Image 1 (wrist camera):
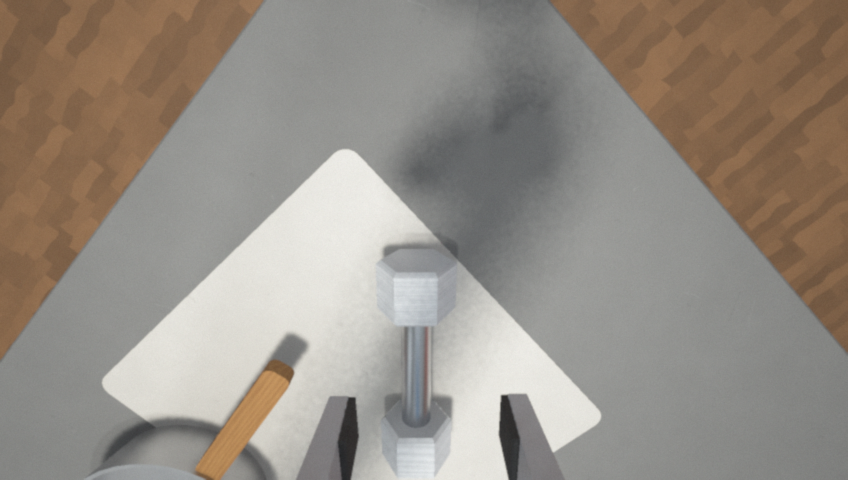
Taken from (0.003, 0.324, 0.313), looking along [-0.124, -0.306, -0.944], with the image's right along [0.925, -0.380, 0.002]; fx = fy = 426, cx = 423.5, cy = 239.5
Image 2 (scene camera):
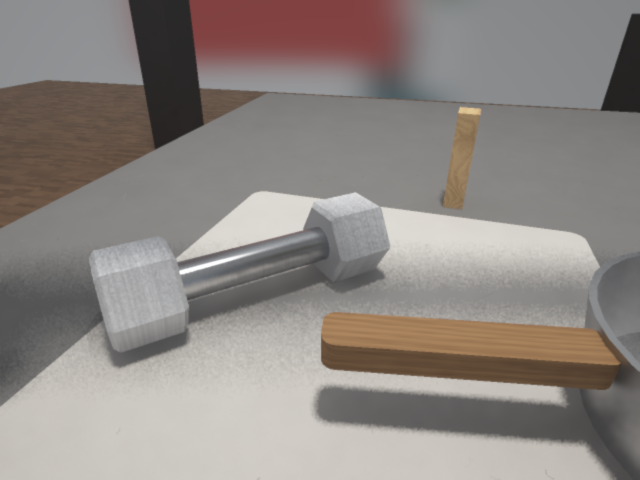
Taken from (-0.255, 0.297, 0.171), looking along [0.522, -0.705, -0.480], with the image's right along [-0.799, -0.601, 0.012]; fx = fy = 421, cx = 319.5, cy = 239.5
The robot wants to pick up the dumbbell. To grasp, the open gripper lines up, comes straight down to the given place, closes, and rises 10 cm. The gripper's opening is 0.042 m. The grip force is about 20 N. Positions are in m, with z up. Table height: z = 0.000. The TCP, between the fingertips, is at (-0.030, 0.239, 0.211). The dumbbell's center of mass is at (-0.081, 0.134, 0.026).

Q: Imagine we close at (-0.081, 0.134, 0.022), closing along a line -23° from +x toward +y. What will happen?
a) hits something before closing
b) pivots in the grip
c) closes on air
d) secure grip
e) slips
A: d
